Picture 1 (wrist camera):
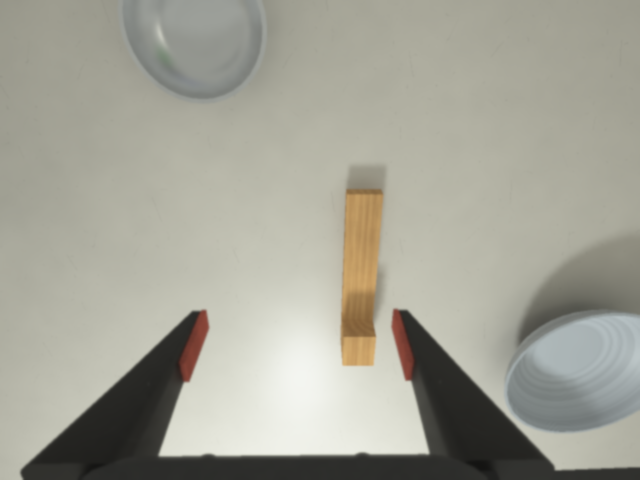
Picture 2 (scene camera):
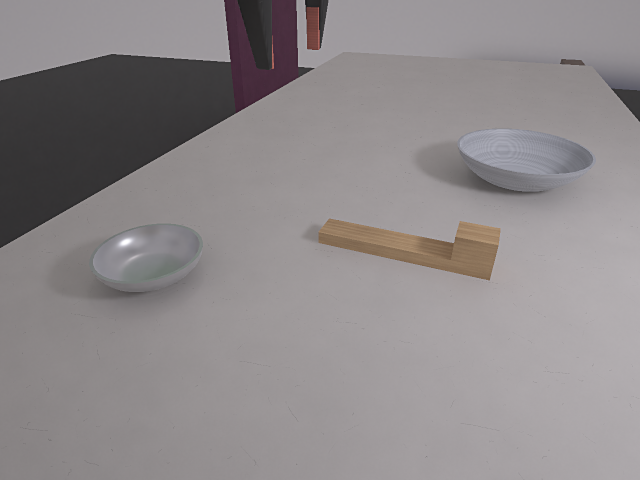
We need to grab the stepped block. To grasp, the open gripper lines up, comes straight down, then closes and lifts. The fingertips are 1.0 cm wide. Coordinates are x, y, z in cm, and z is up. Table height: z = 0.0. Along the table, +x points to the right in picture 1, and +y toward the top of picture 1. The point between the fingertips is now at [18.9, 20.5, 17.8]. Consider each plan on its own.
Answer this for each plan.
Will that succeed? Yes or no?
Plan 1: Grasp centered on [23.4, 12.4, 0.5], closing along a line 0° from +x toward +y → Yes
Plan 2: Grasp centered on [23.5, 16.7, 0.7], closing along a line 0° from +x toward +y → Yes
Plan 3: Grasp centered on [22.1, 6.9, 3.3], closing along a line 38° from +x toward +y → No
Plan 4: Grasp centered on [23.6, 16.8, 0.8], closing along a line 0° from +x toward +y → Yes
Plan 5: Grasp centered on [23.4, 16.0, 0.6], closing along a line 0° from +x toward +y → Yes
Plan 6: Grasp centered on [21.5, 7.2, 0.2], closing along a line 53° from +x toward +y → No
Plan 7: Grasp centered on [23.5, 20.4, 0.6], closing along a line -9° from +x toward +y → No
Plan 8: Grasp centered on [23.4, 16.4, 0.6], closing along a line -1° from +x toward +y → Yes
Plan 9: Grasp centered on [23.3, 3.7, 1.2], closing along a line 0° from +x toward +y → Yes
